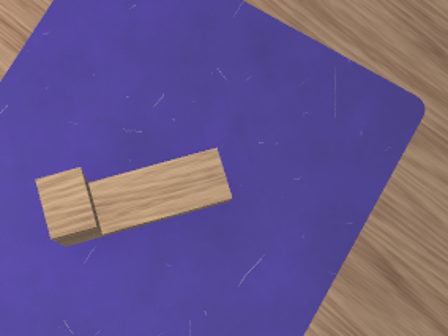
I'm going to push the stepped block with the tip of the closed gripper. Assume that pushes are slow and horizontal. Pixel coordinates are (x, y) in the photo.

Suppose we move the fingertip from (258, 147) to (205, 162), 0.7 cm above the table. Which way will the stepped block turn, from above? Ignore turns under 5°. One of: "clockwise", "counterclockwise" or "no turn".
no turn
